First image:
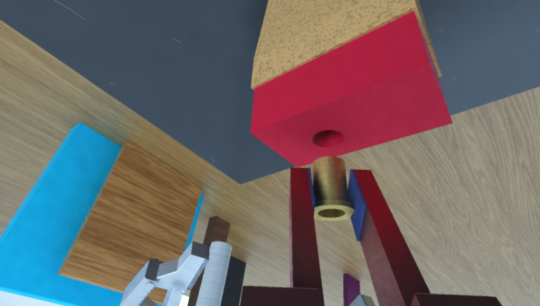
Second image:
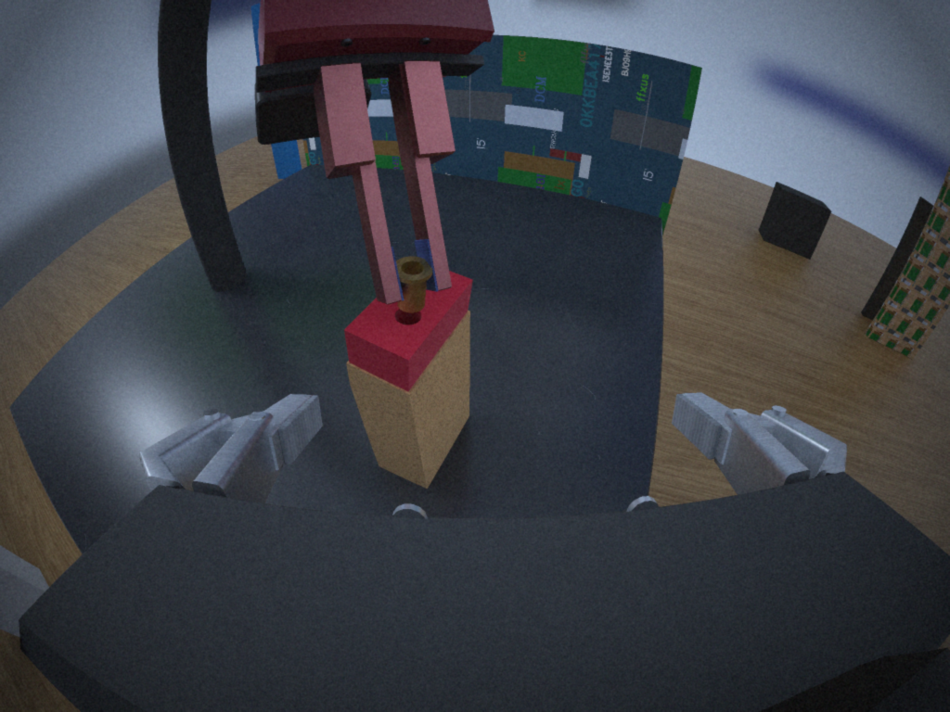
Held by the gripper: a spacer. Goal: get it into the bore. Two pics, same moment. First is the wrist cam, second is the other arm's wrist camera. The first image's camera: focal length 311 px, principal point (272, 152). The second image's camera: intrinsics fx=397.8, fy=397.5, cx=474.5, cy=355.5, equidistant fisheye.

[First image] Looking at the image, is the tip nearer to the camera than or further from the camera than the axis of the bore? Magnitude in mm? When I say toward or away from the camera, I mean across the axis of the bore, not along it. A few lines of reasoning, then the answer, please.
The first image: tip at (328, 164), bore at (328, 139)
The second image: tip at (411, 303), bore at (408, 315)
Let g be the gap along the axis, d the offset away from the first image's camera, and s the offset to the right in the first image
s ≈ -0.4 mm
In the first image it looks 10.3 mm out along the axis: 0.84 g + 0.54 d = 10.3
In the second image it looks 5.8 mm out along the axis: 0.73 g - 0.57 d + 0.38 s = 5.8
Solving: g = 10.4 mm, d = 2.9 mm
Answer: Further, 2.9 mm
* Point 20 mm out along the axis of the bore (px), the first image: (330, 182)
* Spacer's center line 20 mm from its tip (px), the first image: (331, 210)
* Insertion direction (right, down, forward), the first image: [0.04, -0.86, 0.50]
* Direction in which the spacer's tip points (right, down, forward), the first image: [0.04, -0.86, 0.50]
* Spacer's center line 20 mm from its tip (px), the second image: (412, 269)
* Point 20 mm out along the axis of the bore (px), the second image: (409, 284)
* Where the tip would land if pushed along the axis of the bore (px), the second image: (410, 319)
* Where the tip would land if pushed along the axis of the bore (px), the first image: (327, 142)
